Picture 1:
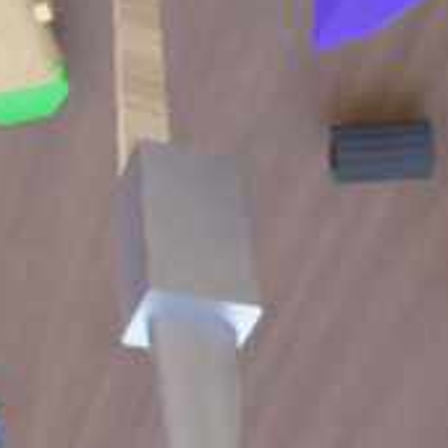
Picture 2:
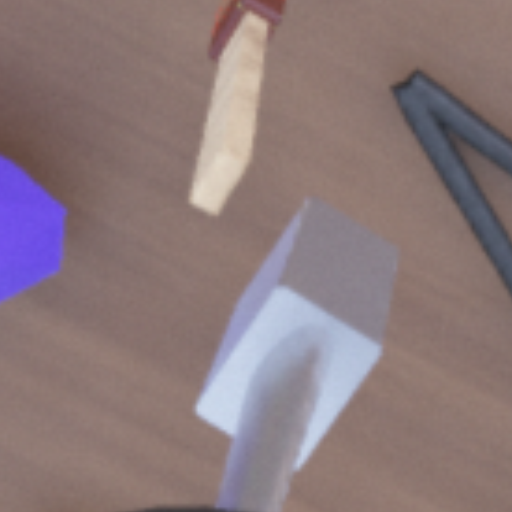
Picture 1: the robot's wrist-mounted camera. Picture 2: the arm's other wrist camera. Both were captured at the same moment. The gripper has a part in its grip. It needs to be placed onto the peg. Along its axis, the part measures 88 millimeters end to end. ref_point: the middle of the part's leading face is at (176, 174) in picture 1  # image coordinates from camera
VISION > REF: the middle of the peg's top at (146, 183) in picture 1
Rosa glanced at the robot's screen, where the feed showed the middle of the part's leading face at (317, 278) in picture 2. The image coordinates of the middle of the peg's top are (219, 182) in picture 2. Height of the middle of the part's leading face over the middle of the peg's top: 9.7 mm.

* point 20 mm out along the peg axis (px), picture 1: (152, 302)
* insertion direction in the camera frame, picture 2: [0.09, -0.40, 0.91]
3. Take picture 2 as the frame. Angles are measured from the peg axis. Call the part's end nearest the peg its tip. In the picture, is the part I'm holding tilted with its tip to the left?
No
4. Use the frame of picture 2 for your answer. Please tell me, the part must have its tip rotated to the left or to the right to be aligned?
To the left.
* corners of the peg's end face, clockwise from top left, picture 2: (223, 146), (249, 162), (215, 217), (189, 202)
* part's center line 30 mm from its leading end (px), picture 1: (198, 399)
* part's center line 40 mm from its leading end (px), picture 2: (251, 500)
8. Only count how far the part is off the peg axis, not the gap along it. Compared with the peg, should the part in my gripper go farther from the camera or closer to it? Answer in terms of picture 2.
It should go closer to the camera.
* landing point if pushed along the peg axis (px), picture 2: (318, 239)
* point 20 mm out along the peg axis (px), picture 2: (205, 262)
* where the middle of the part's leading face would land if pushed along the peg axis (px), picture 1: (172, 119)
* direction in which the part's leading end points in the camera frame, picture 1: [-0.06, -0.75, 0.65]
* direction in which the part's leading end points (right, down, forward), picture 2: [0.18, -0.40, 0.90]
